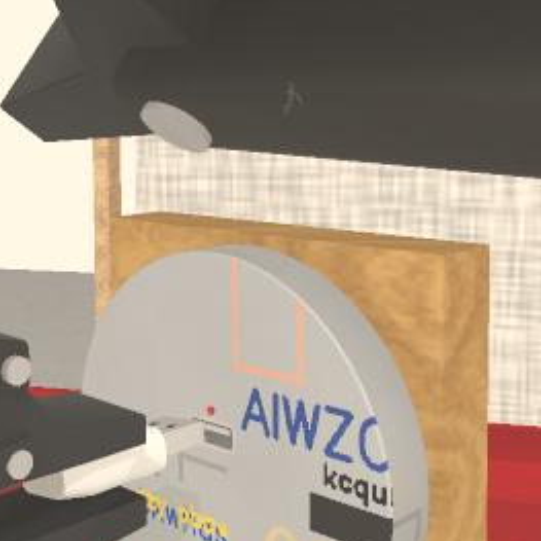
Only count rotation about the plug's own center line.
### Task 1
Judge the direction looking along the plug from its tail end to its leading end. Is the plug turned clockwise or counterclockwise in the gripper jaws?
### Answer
Counterclockwise
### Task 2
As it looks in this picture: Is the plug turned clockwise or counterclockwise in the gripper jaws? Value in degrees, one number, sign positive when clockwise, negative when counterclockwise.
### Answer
-9
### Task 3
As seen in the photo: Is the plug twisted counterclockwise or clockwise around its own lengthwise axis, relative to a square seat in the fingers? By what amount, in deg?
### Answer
9° counterclockwise
